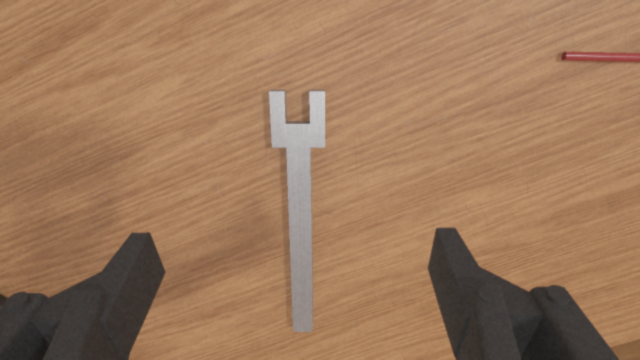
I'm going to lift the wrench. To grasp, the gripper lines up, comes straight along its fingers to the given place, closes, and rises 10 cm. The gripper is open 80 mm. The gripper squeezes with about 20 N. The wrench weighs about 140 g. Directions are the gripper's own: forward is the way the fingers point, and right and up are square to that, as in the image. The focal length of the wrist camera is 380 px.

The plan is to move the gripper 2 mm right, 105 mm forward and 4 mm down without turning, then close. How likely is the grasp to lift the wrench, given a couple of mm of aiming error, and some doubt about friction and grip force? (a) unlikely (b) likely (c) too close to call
c

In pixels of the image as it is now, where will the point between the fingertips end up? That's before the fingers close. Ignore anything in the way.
[310, 109]
